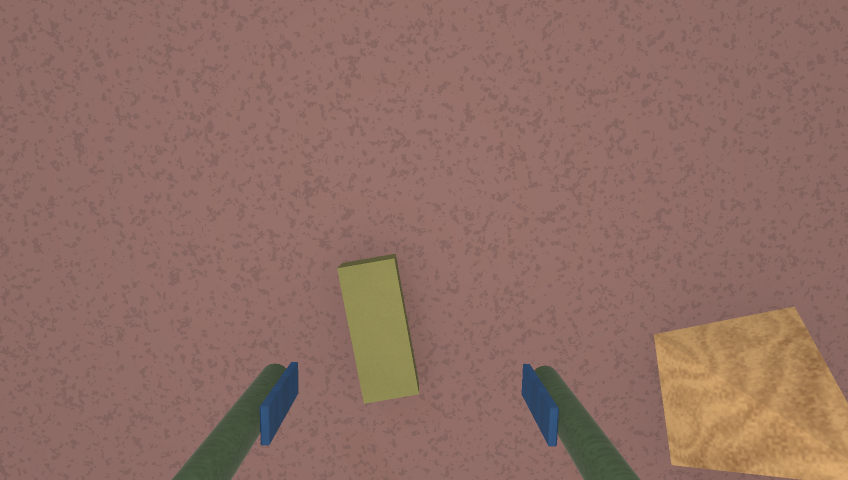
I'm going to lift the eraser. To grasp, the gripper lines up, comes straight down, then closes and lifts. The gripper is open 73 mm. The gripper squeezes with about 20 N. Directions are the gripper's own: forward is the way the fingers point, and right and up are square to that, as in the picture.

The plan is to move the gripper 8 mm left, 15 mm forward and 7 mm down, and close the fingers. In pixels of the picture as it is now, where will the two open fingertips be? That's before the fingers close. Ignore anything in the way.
(287, 377) and (489, 379)

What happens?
It's held firmly, and lifts cleanly.
